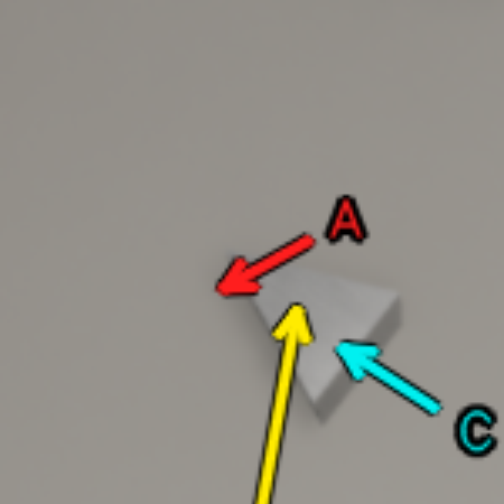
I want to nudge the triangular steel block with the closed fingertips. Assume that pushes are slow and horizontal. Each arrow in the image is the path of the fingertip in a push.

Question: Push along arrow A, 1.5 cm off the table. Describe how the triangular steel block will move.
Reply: It slides, and turns counterclockwise by about 20° (seen from above).

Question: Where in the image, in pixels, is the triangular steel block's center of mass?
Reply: (317, 329)

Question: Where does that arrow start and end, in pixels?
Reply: From (308, 241) to (224, 288)
